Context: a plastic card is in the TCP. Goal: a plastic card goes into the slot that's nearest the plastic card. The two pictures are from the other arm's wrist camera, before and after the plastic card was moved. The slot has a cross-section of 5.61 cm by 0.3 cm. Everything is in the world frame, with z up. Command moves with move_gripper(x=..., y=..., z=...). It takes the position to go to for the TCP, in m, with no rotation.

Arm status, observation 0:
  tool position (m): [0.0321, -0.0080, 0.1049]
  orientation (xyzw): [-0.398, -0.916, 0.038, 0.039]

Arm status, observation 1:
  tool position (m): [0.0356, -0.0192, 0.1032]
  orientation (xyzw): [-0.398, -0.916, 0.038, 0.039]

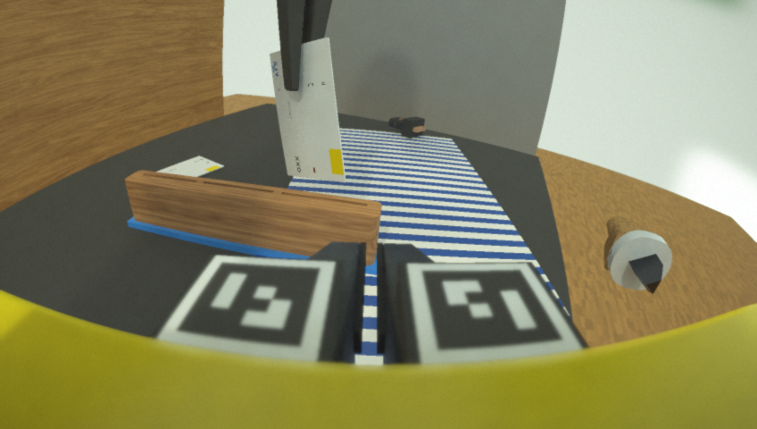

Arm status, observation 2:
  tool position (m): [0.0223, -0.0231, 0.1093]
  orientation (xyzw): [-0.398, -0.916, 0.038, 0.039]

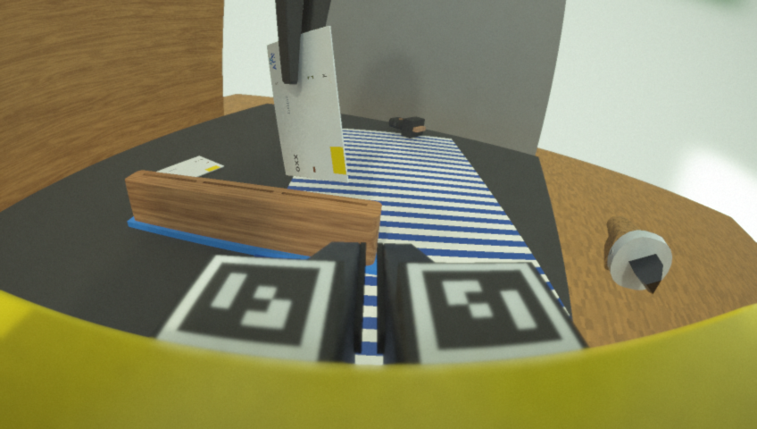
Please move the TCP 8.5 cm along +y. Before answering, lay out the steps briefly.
Now at [0.0223, -0.0231, 0.1093]
Move by [0.0000, 0.0850, 0.0000]
x: 0.0223 + 0.0000 = 0.0223
y: -0.0231 + 0.0850 = 0.0619
z: 0.1093 + 0.0000 = 0.1093
So: move_gripper(x=0.0223, y=0.0619, z=0.1093)
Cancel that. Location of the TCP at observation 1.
[0.0356, -0.0192, 0.1032]
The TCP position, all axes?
[0.0223, -0.0231, 0.1093]
